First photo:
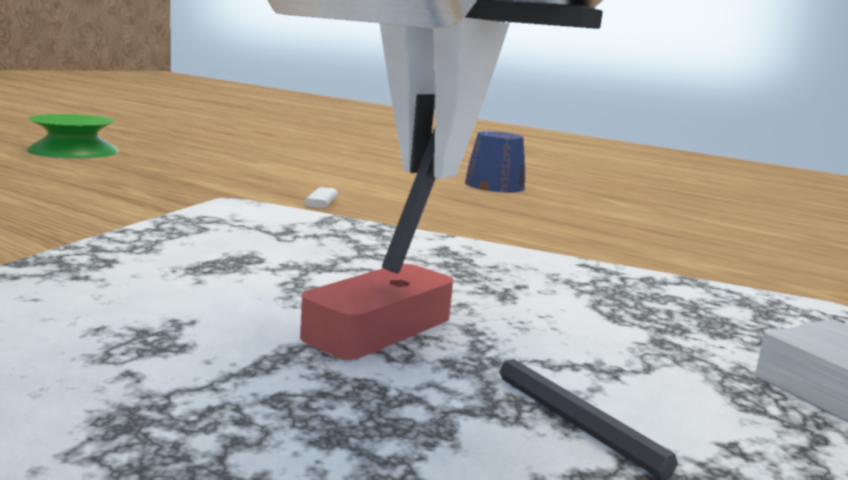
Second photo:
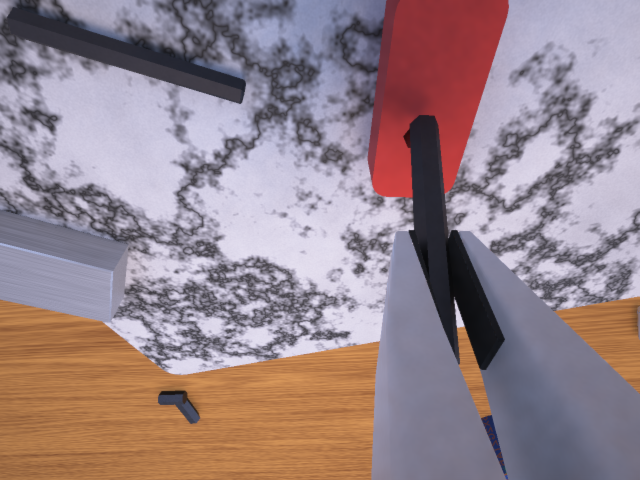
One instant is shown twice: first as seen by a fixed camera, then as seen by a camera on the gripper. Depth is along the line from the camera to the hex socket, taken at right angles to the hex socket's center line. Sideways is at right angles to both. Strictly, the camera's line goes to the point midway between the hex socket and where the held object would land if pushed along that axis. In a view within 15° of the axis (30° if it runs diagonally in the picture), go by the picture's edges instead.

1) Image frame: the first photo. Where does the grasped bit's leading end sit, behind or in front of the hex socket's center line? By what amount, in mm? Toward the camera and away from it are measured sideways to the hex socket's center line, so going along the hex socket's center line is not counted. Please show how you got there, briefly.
The first photo: tip at (390, 270), hex socket at (399, 283)
The second photo: tip at (423, 123), hex socket at (417, 136)
Let g be the gap along the axis, d the offset away from the first photo's camera, and s the offset to the right in the first photo
s ≈ -3.8 mm
In the first photo it looks 4.3 mm out along the axis: 0.94 g + 0.33 d = 4.3
In the second photo it looks -2.5 mm out along the axis: 0.5 g + 0.86 d + 0.11 s = -2.5
Solving: g = 6.8 mm, d = -6.4 mm
Answer: 6.4 mm in front

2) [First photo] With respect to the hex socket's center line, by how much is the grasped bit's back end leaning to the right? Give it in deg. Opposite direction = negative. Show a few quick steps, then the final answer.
Tip at (390, 270)
30 mm back along its center line: (419, 193)
If it were straight, that would be at (396, 190)
The difference has a component of 23.5 px to the right
At about 2.79 px/mm, that's 23.5 / 2.79 = 8.4 mm
Its back end leans asin(8.4 / 30) = 16° that way, so its tip points to the left
Answer: 16

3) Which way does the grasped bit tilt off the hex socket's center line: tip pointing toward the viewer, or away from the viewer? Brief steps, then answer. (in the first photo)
If it were straight, the grasped bit would be seen about 72° from end-on
It's seen about 85° from end-on
Its back end leans 85 - 72 = 13° away from the viewer, so its tip points toward the viewer
Answer: Toward

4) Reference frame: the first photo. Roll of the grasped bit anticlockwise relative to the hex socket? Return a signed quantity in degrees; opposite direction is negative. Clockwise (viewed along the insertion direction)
1
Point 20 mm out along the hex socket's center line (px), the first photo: (403, 232)
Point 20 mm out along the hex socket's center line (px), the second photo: (432, 171)
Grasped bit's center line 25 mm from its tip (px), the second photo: (428, 198)
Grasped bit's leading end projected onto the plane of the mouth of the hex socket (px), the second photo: (418, 113)
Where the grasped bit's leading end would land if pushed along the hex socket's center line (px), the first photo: (388, 288)
